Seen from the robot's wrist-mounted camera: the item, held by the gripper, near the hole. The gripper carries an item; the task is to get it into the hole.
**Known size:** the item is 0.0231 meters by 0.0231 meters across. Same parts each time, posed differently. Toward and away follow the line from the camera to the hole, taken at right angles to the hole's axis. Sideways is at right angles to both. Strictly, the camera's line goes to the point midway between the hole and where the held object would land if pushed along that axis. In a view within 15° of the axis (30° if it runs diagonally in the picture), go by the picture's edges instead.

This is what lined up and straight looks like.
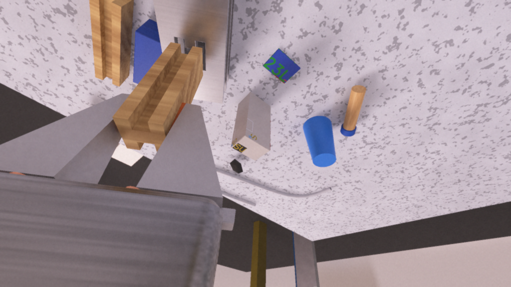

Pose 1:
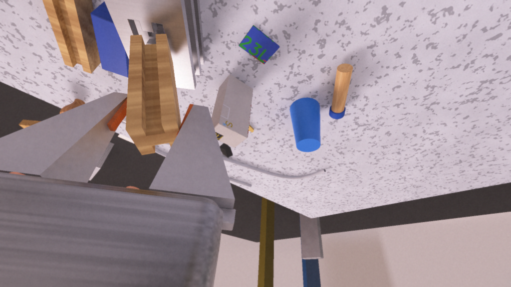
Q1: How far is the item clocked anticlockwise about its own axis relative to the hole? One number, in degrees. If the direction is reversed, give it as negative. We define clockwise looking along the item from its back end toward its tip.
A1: 0
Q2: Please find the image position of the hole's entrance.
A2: [150, 38]

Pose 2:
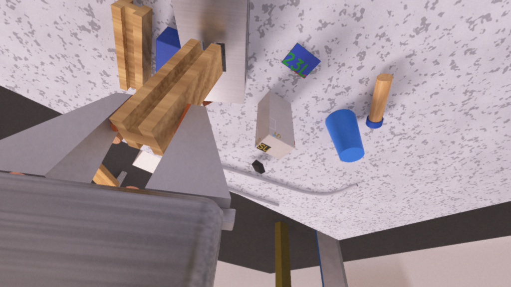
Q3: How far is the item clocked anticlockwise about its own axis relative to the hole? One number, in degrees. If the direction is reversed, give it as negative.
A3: -1
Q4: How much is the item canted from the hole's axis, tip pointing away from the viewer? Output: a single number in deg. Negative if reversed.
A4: -11
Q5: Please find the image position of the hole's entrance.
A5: [210, 57]

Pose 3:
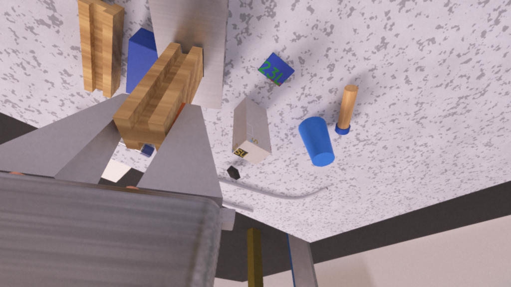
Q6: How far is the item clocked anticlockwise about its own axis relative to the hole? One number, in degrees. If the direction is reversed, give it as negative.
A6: 0
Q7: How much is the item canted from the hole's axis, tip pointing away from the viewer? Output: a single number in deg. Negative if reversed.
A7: -4
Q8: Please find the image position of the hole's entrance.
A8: [188, 61]

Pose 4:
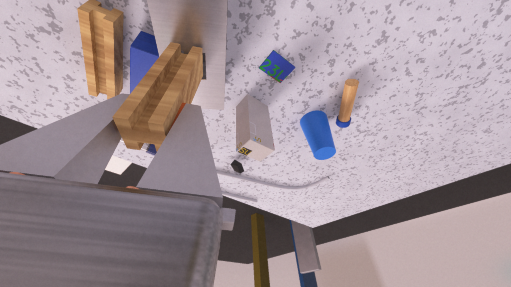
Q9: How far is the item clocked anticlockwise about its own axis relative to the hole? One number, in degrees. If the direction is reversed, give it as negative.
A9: -1
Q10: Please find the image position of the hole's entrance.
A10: [190, 65]

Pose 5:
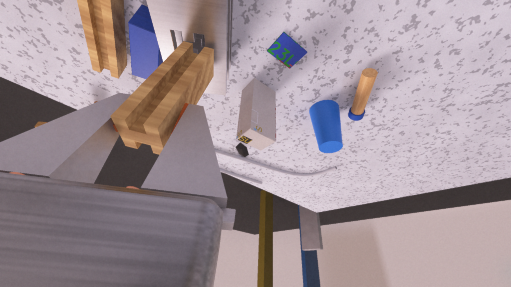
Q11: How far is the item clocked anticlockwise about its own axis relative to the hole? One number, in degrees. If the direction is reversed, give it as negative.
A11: -2
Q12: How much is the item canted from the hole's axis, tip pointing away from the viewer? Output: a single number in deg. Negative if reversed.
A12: 2
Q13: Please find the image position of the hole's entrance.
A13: [189, 47]

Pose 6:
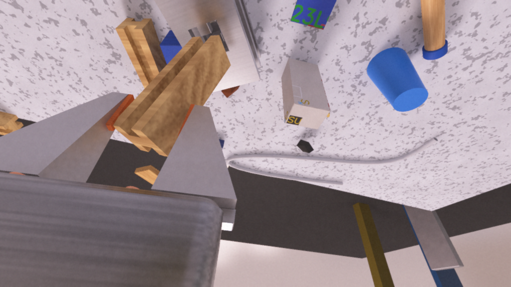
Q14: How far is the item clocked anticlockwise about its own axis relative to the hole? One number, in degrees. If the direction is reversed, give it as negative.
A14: -4
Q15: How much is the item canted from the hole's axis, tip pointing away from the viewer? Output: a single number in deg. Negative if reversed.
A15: -15
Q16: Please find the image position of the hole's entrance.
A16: [209, 41]

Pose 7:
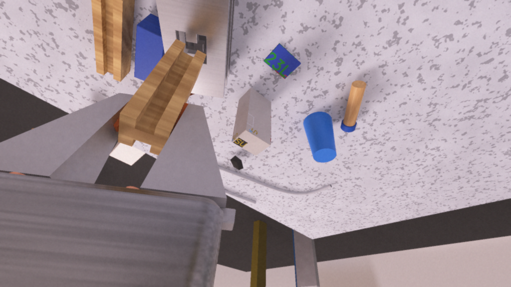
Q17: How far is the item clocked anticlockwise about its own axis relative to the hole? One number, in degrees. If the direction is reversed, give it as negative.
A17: -19
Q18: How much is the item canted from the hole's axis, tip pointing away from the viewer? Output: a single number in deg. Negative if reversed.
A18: 0
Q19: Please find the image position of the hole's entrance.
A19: [191, 48]
